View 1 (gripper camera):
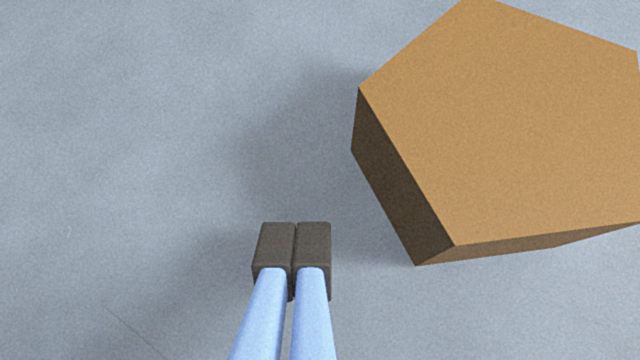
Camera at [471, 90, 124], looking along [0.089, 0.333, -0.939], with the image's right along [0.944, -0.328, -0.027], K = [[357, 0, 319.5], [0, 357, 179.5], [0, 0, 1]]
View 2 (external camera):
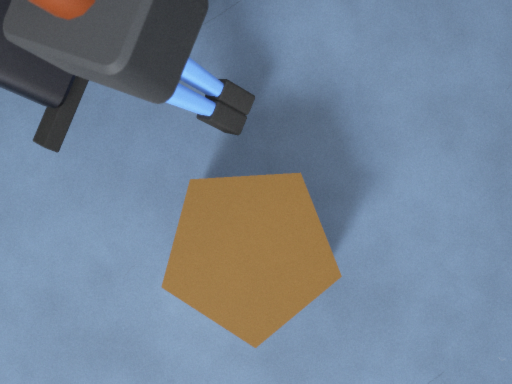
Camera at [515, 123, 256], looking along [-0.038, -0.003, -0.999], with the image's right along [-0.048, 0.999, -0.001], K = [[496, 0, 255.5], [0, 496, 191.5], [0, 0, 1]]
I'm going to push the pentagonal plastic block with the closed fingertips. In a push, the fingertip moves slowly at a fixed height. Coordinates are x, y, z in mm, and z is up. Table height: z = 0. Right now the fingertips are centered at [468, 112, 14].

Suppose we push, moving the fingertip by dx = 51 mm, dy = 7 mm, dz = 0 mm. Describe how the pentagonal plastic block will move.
It slides along with almost no turn.
